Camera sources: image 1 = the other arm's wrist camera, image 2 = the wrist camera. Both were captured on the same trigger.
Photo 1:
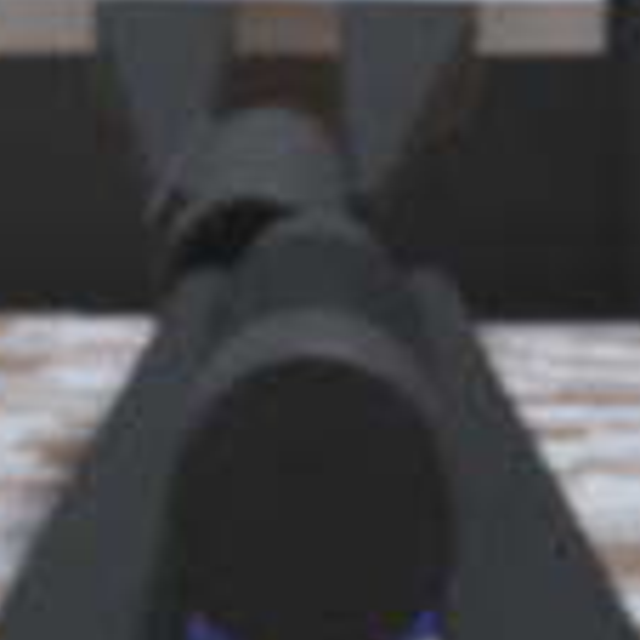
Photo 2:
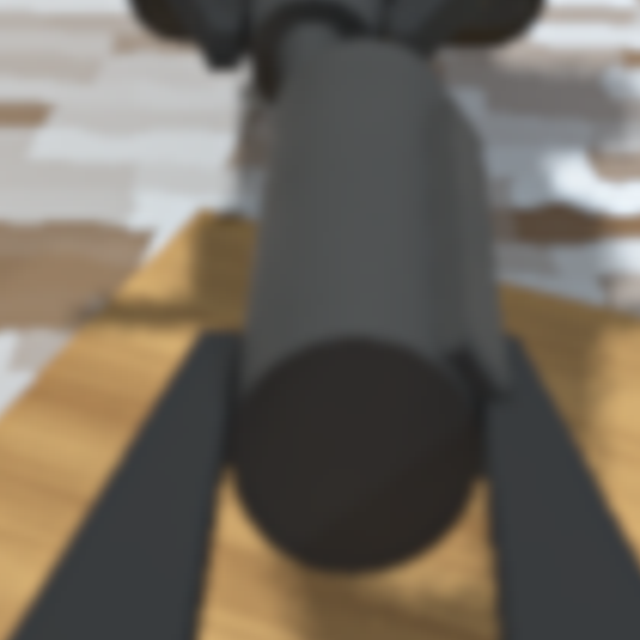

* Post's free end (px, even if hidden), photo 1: (315, 273)
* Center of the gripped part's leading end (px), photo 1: (253, 301)
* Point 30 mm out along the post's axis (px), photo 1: (316, 203)
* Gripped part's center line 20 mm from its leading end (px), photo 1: (261, 248)
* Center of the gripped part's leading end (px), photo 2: (364, 128)
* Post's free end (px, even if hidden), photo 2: (308, 100)
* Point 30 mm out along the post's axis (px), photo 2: (292, 272)
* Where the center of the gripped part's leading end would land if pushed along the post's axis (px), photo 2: (364, 124)
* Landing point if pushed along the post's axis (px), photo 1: (253, 303)

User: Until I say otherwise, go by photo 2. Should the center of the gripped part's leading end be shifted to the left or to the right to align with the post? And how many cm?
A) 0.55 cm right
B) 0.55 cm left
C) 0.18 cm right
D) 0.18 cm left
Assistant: B

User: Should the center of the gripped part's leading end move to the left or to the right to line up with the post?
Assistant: Left

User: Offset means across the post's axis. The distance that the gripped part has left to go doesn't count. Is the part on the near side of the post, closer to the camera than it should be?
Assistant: No

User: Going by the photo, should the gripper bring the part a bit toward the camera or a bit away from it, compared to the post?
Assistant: A bit toward the camera, 2.1 mm.
